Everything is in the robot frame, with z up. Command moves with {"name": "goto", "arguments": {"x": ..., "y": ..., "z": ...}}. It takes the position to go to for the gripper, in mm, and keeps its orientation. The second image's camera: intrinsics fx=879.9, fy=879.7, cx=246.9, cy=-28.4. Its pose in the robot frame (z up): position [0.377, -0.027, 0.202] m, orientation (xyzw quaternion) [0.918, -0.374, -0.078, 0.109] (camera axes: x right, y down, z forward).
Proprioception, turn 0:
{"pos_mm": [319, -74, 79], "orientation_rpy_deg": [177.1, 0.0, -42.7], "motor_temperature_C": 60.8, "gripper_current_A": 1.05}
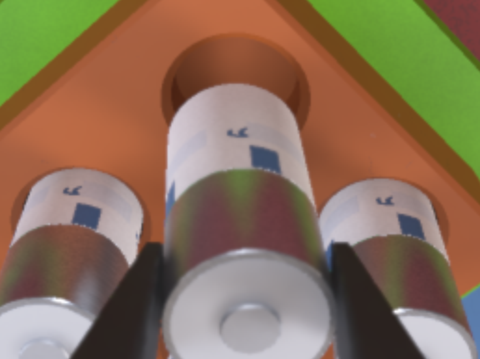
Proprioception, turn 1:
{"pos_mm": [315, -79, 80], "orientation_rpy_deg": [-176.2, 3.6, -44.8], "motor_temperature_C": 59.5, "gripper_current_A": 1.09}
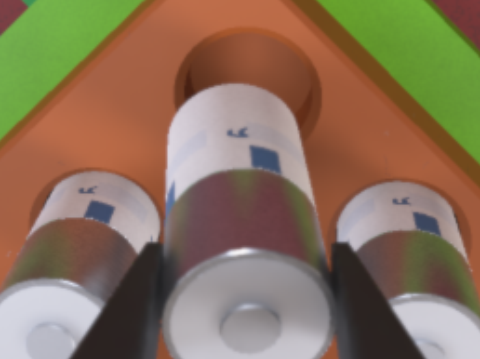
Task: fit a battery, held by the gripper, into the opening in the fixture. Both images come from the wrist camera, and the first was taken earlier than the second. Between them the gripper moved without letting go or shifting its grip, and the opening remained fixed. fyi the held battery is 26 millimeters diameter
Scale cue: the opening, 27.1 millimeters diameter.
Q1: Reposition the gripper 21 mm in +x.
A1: {"name": "goto", "arguments": {"x": 336, "y": -79, "z": 80}}
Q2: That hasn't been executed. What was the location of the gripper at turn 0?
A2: [319, -74, 79]
